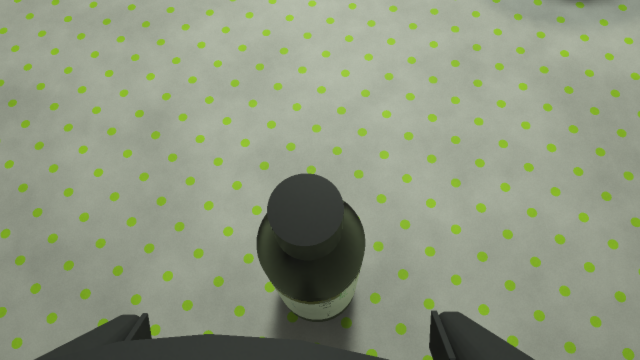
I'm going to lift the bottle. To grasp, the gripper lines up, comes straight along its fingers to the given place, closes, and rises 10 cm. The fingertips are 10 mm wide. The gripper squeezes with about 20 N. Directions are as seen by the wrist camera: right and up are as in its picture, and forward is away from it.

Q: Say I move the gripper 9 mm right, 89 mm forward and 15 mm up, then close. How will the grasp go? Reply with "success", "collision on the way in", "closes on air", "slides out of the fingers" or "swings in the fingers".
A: success
